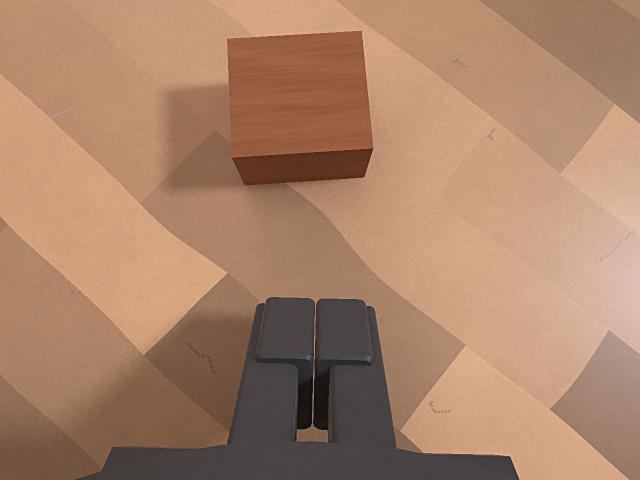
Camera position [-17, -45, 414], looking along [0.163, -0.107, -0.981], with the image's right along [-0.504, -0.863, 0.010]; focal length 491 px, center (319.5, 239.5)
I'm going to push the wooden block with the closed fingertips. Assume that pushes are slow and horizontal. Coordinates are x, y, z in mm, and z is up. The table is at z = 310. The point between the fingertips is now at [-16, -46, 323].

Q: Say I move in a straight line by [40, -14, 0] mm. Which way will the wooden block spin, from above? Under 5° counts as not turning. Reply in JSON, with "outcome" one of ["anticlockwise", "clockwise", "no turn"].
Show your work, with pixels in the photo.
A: The push goes from [314, 332] to [274, 117].
In the photo, it goes mostly up.
The center of mass is at [299, 112]. Projected to the push's height, it's at [299, 102].
The push's line passes left of the center of mass.
Pushing up, left of the center of mass, turns it clockwise.
Answer: {"outcome": "clockwise"}
